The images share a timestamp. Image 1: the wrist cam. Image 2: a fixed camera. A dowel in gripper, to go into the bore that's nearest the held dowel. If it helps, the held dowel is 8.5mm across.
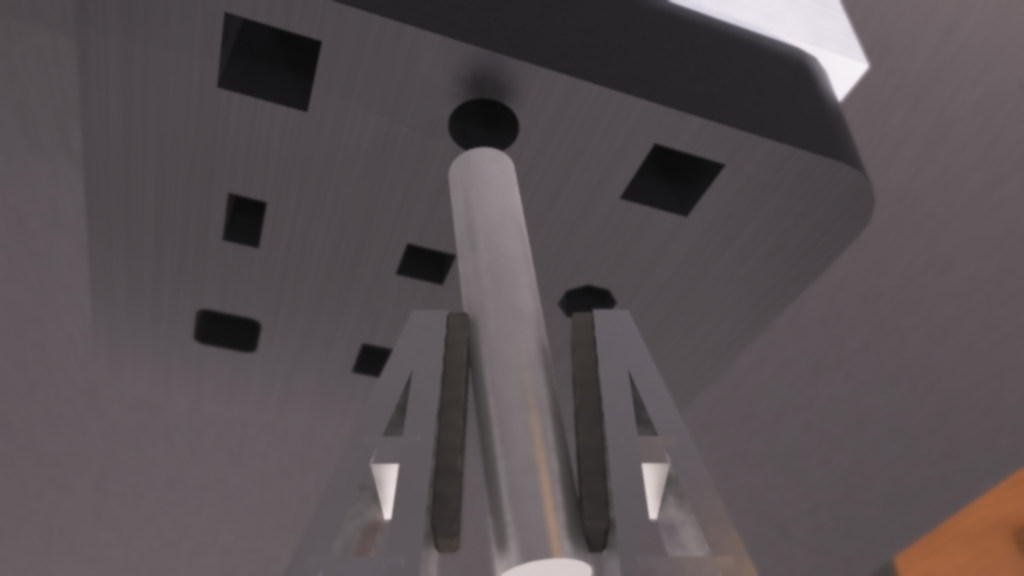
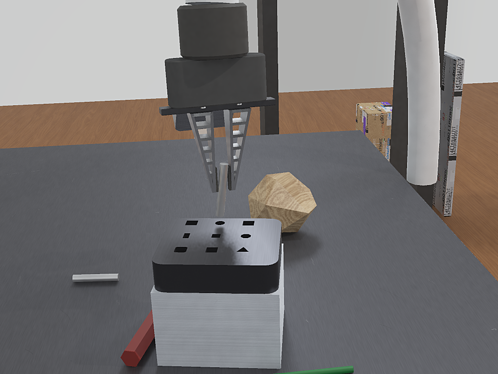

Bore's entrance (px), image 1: [483, 127]
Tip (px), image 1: [481, 173]
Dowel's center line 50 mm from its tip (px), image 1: [538, 545]
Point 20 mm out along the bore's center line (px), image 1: [478, 235]
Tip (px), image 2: [219, 215]
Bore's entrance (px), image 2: [220, 223]
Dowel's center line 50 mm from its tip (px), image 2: [223, 166]
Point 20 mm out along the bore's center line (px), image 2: [219, 204]
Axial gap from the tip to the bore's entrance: 8.6 mm
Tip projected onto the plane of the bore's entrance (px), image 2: [220, 223]
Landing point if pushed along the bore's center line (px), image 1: [483, 130]
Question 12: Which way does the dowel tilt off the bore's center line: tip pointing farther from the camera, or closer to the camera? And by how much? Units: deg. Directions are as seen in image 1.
Farther, 1.4°
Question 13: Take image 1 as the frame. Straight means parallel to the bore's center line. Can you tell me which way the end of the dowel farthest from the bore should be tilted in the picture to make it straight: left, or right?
Left
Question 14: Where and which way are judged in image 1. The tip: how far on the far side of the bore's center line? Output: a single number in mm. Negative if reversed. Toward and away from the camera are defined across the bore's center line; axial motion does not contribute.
0.6
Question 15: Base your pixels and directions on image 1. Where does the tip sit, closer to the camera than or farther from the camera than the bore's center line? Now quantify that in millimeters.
Farther, 0.6 mm
